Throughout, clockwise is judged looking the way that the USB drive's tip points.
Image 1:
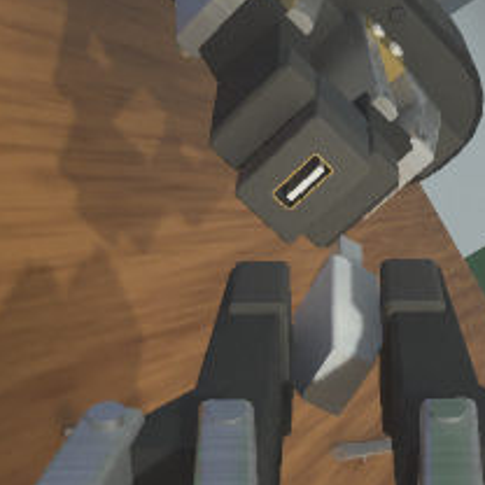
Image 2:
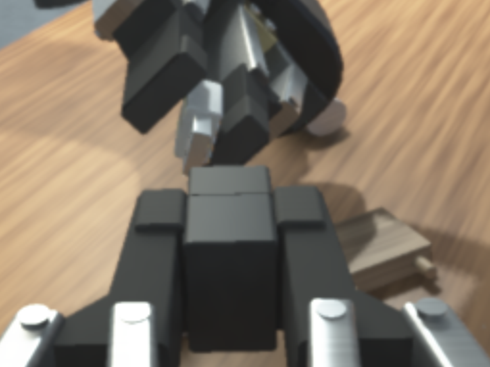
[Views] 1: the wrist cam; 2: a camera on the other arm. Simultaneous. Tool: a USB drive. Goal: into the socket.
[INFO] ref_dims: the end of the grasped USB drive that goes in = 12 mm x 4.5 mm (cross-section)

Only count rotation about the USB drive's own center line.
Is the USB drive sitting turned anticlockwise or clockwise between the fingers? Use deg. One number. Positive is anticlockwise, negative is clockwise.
-30

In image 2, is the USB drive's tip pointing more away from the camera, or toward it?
toward
